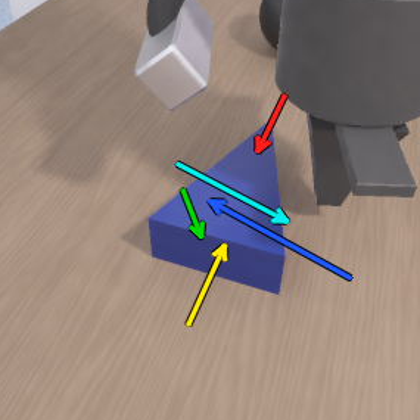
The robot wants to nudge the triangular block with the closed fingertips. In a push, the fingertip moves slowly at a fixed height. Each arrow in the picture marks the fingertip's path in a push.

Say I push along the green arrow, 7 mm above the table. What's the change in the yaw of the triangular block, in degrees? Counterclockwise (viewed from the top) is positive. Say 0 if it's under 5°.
30
